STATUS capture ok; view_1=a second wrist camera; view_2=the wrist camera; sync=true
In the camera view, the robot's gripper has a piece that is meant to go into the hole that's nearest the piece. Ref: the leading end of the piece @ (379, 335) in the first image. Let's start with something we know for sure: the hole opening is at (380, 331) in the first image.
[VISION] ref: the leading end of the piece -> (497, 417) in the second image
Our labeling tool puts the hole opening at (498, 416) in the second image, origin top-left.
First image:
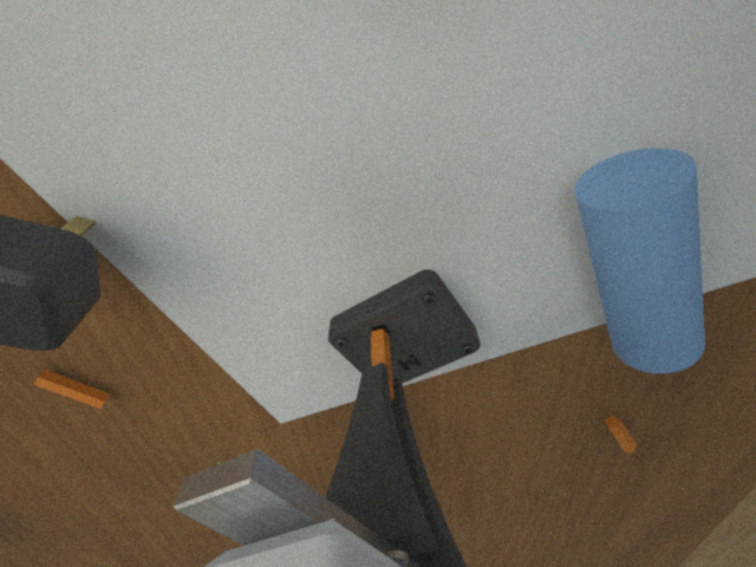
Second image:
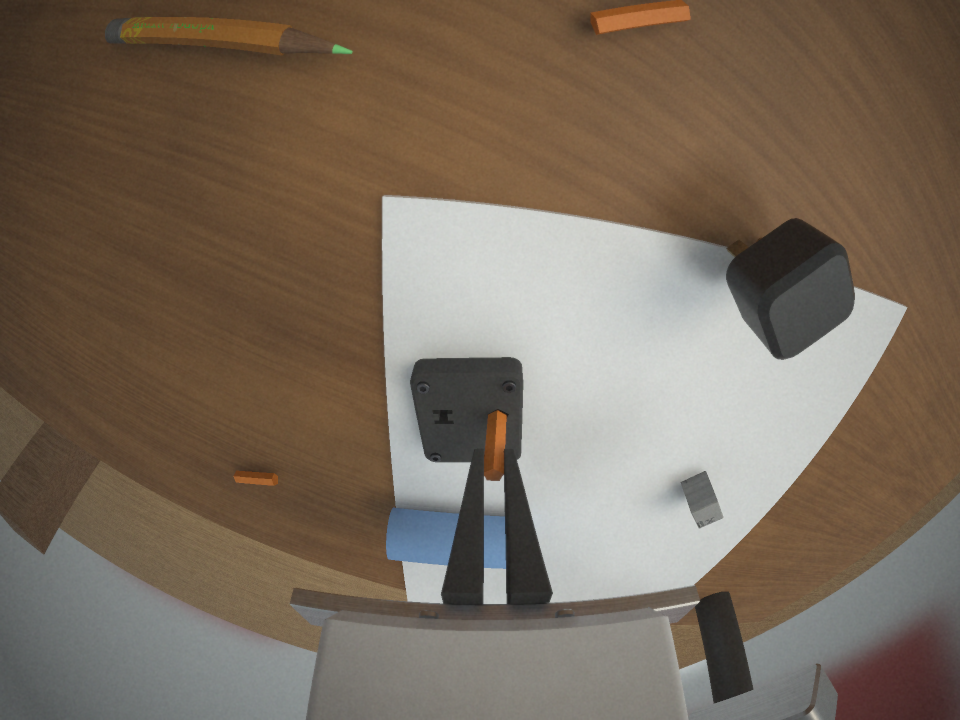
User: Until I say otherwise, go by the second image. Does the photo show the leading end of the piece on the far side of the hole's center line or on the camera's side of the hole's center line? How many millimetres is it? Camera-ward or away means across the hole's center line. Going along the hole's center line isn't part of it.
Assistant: 1.0 mm to the camera's side

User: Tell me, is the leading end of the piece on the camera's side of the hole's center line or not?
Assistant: Yes

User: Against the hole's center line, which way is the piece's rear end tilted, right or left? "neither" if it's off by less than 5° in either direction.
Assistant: neither

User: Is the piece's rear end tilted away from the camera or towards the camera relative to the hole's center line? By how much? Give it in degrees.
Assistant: 0.1° away
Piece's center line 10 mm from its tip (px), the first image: (380, 354)
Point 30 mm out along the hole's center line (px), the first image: (382, 393)
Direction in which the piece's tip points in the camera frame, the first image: [-0.04, -0.63, 0.78]
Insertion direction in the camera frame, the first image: [-0.01, -0.60, 0.80]
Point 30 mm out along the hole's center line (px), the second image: (497, 475)
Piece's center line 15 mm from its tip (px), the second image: (495, 444)
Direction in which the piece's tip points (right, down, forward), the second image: [0.06, -0.59, 0.81]
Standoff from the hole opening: 1.2 mm
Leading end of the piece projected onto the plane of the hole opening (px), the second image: (497, 415)
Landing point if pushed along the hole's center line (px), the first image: (379, 333)
